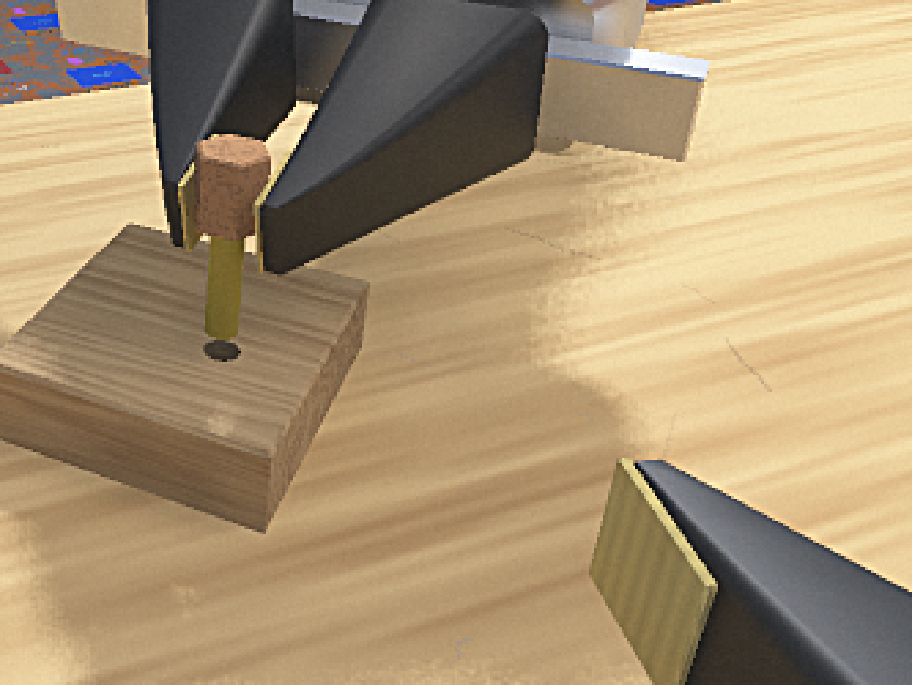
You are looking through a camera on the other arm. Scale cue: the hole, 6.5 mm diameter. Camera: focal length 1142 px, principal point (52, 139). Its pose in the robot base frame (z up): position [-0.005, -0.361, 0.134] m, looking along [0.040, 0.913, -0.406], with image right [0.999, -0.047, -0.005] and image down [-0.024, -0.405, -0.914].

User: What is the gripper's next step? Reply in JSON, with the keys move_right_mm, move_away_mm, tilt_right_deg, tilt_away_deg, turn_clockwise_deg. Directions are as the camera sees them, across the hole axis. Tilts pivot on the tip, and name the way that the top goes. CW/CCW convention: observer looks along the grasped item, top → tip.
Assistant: {"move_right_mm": 0.3, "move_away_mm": 0.0, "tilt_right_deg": 0, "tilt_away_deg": 0, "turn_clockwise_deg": 0}
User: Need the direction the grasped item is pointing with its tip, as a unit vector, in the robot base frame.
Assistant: [0.00, 0.00, -1.00]
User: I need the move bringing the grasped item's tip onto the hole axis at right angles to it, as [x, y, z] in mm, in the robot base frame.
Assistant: [0.3, 0.0, 0.0]
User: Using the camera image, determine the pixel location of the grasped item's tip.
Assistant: (221, 330)
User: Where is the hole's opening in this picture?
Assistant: (221, 350)
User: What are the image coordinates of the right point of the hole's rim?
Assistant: (240, 352)
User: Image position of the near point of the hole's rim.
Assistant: (221, 361)
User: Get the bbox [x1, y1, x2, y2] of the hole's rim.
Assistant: [203, 339, 240, 361]
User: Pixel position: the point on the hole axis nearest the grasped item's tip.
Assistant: (223, 330)
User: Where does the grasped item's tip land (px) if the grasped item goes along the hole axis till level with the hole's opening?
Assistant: (220, 350)
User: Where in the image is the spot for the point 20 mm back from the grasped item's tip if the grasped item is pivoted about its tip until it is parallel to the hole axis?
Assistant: (228, 227)
